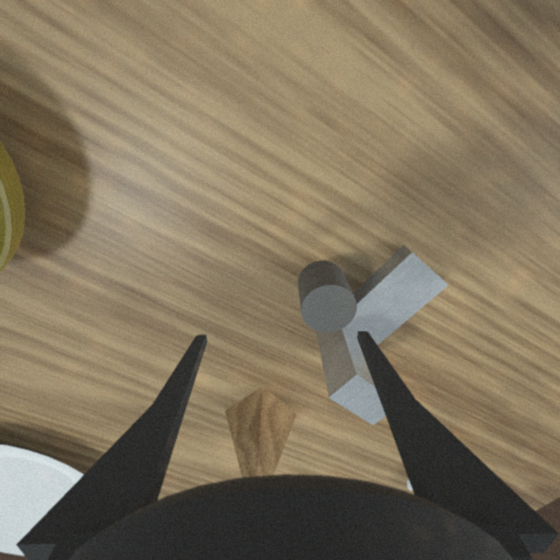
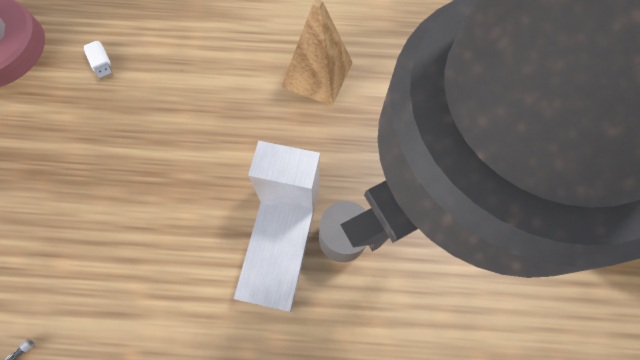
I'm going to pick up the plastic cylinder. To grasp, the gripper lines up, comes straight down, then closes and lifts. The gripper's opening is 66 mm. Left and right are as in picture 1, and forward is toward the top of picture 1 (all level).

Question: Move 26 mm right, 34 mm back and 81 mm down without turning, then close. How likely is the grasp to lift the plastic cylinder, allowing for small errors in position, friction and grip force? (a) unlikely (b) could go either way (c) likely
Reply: b

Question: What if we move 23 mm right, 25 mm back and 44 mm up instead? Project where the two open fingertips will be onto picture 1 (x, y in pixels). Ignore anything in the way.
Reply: (254, 474) and (444, 469)

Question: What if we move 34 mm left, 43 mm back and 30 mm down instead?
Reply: (167, 365) and (279, 363)

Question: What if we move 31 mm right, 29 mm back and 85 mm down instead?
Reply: (278, 298) and (367, 296)

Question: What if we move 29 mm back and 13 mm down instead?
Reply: (218, 368) and (345, 365)

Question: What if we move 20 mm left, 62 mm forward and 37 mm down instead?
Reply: (164, 177) and (308, 174)

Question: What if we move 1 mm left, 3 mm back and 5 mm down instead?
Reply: (208, 336) and (352, 333)

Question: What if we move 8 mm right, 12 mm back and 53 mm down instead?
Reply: (239, 300) and (347, 297)

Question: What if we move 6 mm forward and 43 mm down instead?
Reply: (221, 281) and (340, 279)
